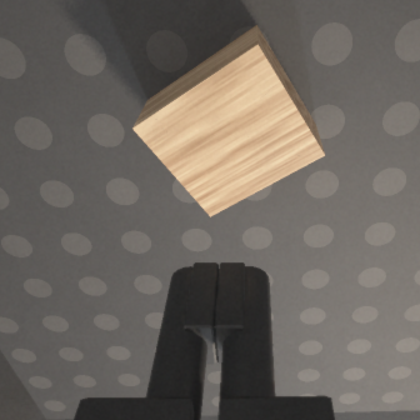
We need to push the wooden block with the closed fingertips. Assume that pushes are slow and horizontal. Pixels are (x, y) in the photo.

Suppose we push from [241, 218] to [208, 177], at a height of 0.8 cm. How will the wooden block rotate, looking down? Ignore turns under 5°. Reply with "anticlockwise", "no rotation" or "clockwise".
clockwise
